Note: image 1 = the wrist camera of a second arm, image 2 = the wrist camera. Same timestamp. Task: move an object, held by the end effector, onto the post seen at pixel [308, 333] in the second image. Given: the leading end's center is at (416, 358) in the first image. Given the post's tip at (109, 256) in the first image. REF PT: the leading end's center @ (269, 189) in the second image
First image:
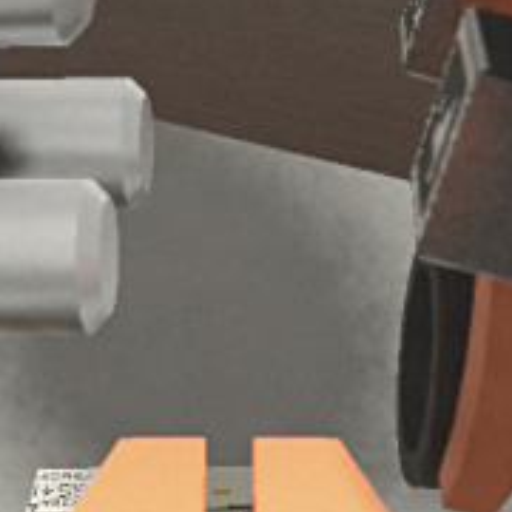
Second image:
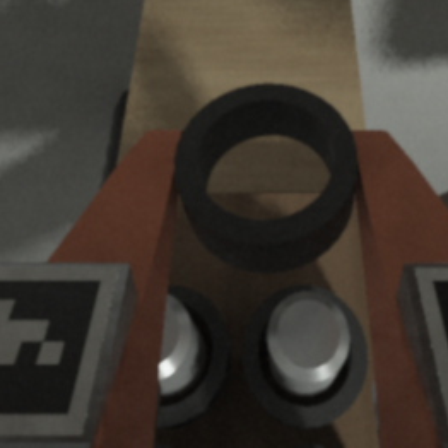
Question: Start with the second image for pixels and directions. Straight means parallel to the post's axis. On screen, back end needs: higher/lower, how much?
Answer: Lower, 7°
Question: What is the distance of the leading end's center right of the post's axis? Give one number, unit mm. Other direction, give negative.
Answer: -7.0
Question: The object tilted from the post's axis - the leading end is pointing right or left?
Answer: right
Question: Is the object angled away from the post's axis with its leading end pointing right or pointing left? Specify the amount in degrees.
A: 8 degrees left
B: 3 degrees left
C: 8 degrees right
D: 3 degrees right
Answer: D
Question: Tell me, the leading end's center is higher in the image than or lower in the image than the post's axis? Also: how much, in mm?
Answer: higher, 16.0 mm
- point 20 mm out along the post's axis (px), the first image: (307, 256)
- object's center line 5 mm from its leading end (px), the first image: (461, 362)
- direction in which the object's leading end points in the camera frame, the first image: [-1.00, -0.08, -0.01]
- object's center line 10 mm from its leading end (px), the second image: (265, 156)
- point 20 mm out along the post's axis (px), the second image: (313, 310)
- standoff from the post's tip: 31.5 mm
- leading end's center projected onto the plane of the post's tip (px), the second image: (271, 247)
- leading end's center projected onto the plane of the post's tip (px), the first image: (129, 357)
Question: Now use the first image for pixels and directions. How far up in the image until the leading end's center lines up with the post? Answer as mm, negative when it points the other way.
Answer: 10.6
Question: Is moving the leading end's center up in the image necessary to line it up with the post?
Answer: yes
